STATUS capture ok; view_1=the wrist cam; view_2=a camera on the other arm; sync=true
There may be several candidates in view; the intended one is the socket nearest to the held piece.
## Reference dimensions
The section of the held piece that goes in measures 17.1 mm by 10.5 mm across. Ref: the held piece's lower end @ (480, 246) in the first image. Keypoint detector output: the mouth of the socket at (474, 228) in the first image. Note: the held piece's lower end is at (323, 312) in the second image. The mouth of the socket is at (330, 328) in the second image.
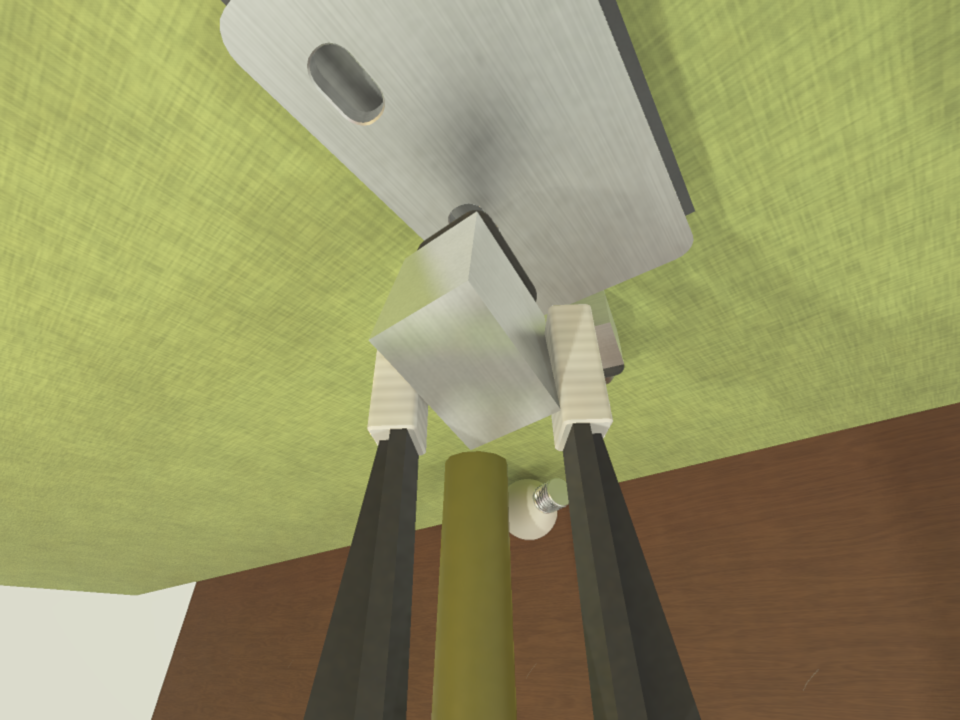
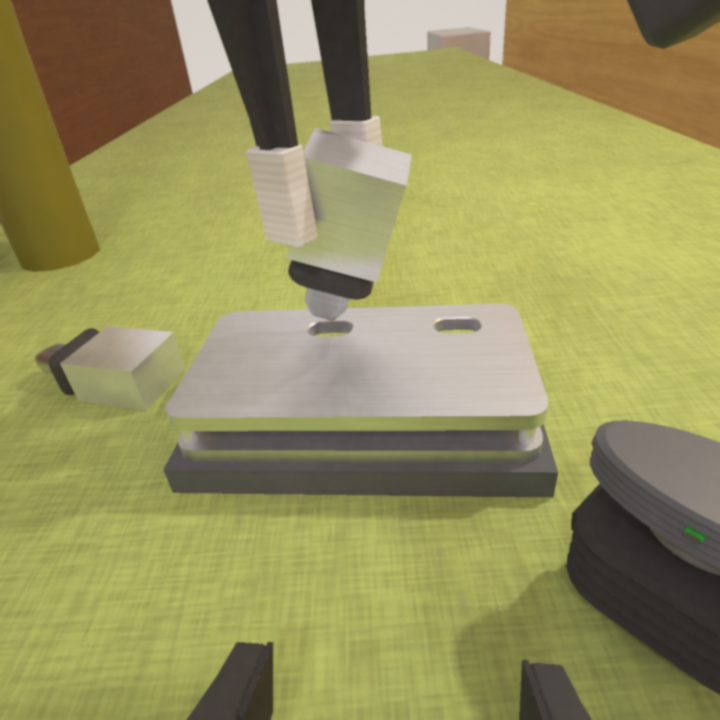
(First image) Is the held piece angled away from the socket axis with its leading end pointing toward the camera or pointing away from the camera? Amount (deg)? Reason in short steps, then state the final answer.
If it were straight, the held piece would be seen about 42° from end-on
It's seen about 21° from end-on
Its rear end leans 42 - 21 = 21° toward the camera, so its leading end points away from the camera
=> 21 degrees away
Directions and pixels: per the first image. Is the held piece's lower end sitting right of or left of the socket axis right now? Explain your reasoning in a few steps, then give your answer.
Leading end at (480, 246), socket at (474, 228)
Gap along the axis ≈ 8.1 mm
Pushed straight in, it lands at (480, 229)
Its miss has a component of 5.9 px right
Scale that way ≈ 3.13 px/mm
Offset = 5.9 / 3.13 = 1.9 mm
=> right
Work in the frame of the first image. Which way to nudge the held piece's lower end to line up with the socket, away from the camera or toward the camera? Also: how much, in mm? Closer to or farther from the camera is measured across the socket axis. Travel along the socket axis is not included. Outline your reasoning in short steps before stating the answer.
The first image: leading end at (480, 246), socket at (474, 228)
The second image: leading end at (323, 312), socket at (330, 328)
Let g be the gap along the axis, d the offset away from the first image's camera, and s the offset to the right in the first image
s ≈ 1.9 mm
In the first image it looks 5.5 mm out along the axis: 0.63 g + 0.77 d - 0.01 s = 5.5
In the second image it looks 6.5 mm out along the axis: 0.86 g + 0.38 d - 0.34 s = 6.5
Solving: g = 8.1 mm, d = 0.6 mm
=> 0.6 mm toward
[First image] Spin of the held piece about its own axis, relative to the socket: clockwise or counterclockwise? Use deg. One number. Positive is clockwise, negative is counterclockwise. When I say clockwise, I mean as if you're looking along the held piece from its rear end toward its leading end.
+2
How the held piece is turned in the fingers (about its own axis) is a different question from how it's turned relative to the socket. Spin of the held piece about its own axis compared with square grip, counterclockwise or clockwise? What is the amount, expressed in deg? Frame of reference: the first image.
31 degrees counterclockwise
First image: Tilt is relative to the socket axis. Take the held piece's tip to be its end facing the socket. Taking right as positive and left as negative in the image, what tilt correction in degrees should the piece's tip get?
-2°
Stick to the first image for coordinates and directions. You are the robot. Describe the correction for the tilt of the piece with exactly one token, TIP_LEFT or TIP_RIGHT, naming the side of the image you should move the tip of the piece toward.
TIP_LEFT
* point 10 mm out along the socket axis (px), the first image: (474, 249)
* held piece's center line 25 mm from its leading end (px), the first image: (477, 281)
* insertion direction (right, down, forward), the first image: [0.00, -0.83, 0.56]
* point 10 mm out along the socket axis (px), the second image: (327, 306)
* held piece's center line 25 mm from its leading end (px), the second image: (334, 262)
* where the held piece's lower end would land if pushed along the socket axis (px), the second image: (326, 329)
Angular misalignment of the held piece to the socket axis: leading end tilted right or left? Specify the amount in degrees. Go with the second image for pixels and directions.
15 degrees left
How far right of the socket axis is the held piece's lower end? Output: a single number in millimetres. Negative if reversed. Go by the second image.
-1.8
